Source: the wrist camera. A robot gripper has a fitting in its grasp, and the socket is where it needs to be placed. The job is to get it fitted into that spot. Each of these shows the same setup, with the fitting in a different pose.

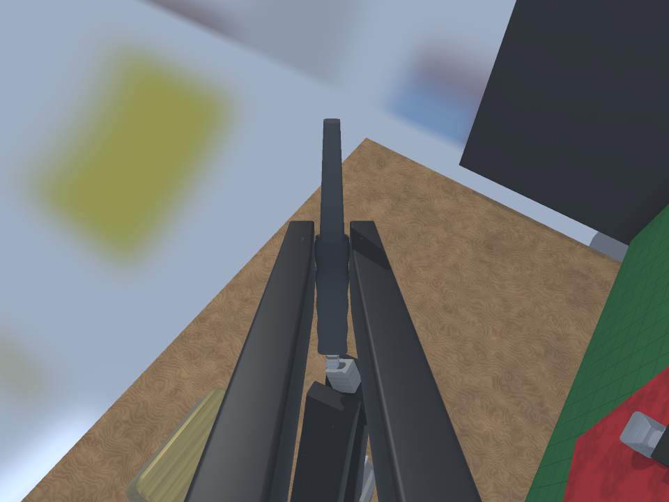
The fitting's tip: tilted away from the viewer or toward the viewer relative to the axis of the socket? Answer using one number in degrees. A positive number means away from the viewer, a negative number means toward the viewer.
16

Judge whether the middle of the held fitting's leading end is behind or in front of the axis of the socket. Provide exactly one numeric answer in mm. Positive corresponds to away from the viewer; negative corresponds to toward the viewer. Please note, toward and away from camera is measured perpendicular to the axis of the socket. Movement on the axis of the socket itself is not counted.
-2.6

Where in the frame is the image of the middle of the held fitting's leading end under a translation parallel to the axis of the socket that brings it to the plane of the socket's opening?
(335, 372)

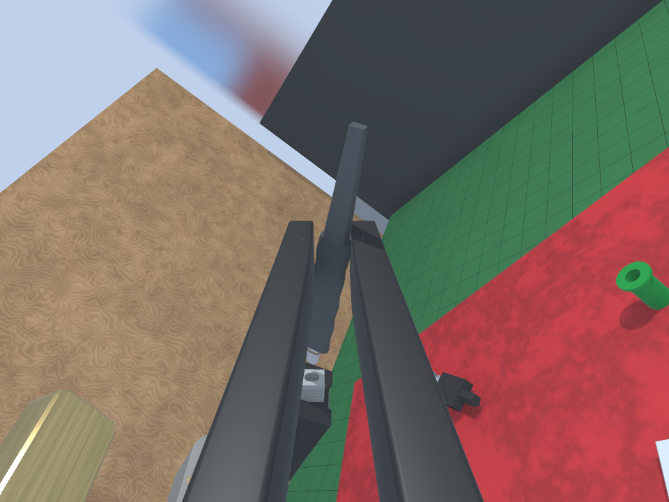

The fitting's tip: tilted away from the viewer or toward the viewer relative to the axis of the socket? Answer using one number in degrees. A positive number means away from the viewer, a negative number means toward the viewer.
2

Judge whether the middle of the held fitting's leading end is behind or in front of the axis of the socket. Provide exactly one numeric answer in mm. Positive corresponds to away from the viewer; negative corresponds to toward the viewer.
2.7

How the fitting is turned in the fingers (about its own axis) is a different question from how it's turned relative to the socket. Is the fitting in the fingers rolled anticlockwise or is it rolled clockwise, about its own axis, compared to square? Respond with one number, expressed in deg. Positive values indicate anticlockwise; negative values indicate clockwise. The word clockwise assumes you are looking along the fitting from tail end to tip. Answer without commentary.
-25

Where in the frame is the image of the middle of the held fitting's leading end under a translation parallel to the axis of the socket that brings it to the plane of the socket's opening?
(312, 370)

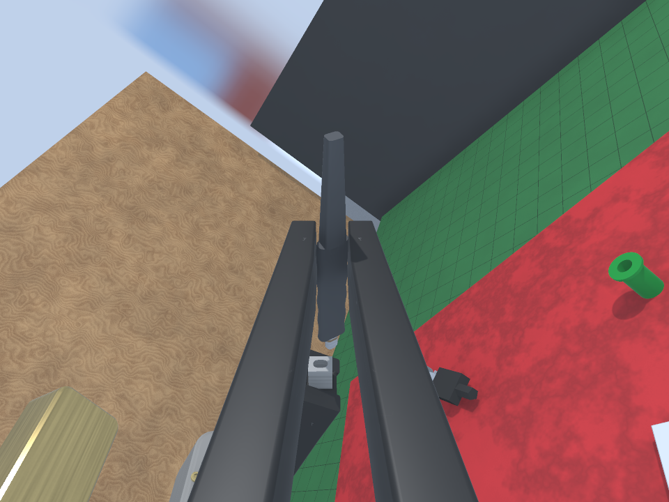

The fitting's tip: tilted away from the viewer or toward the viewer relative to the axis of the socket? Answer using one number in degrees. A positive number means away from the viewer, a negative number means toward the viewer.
10

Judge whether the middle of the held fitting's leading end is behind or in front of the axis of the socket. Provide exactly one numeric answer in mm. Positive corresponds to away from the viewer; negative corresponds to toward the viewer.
5.5

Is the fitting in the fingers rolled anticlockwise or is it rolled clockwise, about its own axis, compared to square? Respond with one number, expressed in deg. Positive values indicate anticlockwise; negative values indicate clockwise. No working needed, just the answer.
30

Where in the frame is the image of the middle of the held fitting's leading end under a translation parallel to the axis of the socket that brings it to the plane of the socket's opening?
(331, 351)

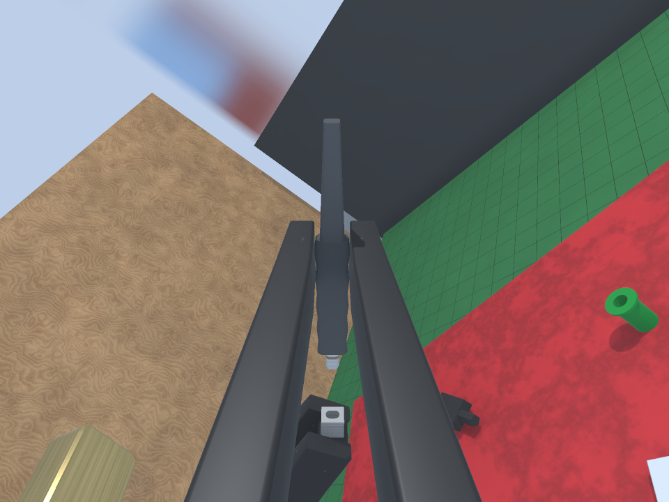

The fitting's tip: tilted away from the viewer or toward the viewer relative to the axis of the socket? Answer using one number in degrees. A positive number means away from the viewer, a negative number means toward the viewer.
0

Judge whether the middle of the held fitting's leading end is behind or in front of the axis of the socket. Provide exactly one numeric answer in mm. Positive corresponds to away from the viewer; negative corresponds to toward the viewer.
0.0

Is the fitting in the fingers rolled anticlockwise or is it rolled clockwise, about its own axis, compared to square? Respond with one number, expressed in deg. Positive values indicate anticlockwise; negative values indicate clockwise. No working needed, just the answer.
0

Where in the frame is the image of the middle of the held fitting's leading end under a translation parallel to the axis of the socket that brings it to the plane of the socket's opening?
(332, 414)

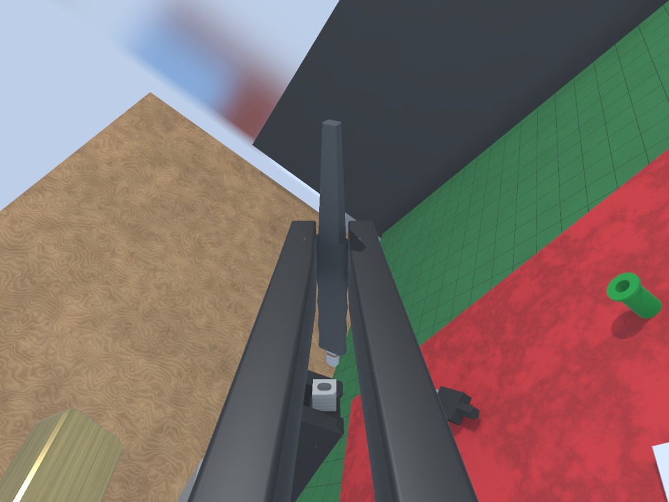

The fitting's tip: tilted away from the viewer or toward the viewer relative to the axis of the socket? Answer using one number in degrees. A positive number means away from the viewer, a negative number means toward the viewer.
3

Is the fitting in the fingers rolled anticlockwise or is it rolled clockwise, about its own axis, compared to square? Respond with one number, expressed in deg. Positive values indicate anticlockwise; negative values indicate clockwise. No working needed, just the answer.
-29

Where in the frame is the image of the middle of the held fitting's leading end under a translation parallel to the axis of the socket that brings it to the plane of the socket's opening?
(332, 386)

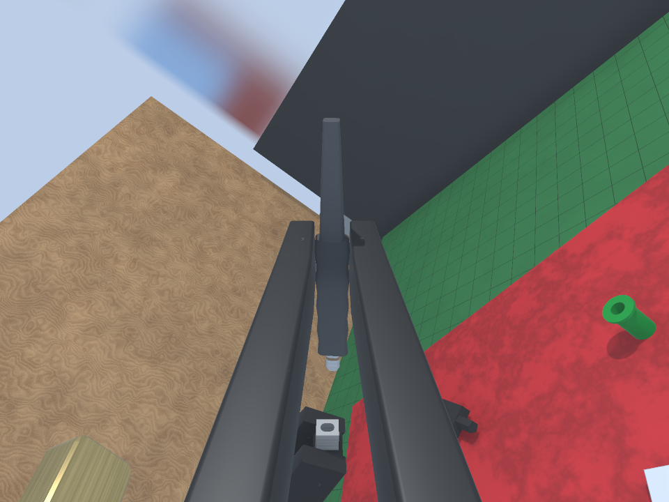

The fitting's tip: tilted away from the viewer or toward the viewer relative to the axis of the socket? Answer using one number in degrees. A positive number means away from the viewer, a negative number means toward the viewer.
-1

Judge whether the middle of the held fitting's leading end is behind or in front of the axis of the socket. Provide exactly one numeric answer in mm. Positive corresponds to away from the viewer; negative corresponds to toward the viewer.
2.1

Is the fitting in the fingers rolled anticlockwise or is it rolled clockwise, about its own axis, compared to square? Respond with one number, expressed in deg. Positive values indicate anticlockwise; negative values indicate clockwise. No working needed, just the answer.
-5

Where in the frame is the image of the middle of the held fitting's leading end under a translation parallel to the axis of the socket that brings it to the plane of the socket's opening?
(333, 422)

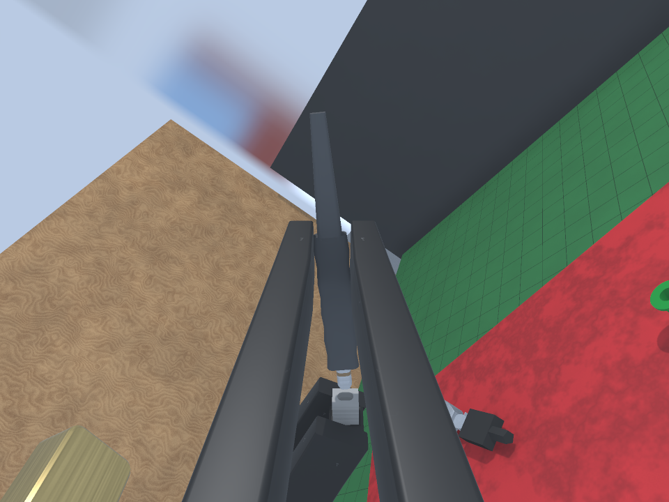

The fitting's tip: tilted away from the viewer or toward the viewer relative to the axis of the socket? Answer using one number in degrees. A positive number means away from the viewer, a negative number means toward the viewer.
-7

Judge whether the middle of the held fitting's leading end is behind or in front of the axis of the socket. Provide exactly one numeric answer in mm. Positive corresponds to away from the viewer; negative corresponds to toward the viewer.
1.1

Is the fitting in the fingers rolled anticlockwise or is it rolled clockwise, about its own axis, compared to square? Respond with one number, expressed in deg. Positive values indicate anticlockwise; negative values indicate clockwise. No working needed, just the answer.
-1

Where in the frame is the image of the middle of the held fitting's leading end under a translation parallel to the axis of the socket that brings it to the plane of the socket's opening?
(345, 393)

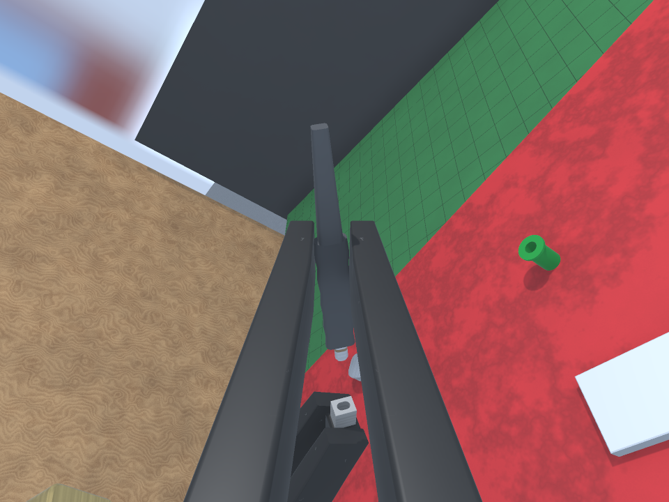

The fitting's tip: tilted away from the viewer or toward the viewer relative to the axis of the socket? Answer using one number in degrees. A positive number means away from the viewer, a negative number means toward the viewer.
2

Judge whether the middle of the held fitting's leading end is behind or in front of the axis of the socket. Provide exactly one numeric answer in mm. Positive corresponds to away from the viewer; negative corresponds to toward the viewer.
0.2

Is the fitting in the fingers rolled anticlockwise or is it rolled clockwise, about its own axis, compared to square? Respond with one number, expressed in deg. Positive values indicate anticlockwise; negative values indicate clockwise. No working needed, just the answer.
11

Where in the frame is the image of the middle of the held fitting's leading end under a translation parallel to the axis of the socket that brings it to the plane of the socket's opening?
(340, 405)
